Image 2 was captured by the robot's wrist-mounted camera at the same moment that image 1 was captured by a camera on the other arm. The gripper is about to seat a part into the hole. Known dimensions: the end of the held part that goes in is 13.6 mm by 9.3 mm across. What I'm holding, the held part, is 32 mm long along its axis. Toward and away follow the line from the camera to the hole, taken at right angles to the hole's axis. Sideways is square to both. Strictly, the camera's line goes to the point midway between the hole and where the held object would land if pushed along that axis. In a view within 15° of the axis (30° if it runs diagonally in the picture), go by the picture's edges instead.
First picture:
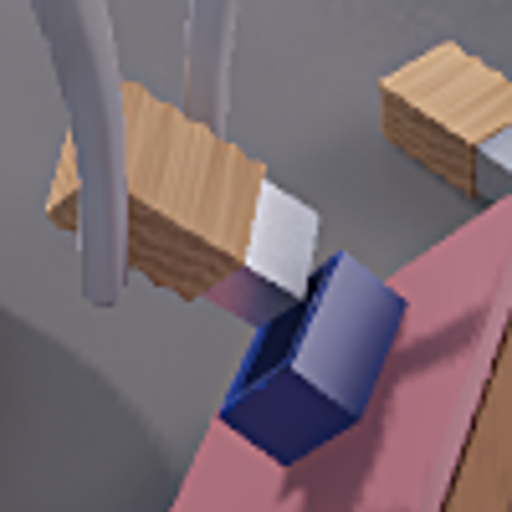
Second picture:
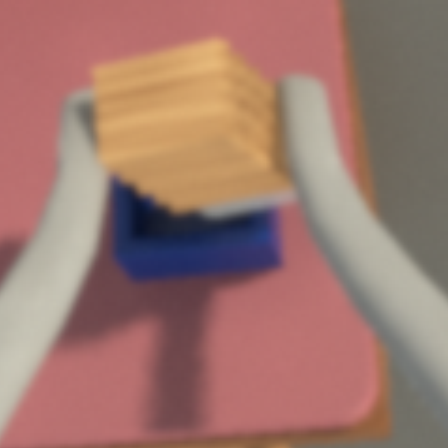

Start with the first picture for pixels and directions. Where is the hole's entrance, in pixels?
[278, 332]
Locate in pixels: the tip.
[289, 272]
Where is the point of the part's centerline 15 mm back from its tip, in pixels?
[196, 215]
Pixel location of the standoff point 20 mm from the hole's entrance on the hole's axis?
[151, 235]
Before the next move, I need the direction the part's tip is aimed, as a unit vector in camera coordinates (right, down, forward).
[0.74, 0.42, 0.53]
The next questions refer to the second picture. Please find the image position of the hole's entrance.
[187, 190]
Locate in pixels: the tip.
[258, 174]
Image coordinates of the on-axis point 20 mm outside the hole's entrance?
[154, 133]
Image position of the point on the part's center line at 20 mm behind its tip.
[198, 131]
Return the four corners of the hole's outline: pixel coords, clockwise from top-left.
[128, 156], [244, 143], [250, 224], [131, 237]
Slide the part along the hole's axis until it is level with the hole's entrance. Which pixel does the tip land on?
[261, 178]
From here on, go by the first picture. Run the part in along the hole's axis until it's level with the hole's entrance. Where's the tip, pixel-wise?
[300, 280]
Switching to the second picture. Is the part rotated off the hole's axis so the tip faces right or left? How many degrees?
12 degrees right
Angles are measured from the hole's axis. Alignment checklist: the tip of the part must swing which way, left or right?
left
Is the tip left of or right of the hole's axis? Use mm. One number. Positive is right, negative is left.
9
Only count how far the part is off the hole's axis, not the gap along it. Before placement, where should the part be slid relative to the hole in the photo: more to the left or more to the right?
It should be slid more to the left.
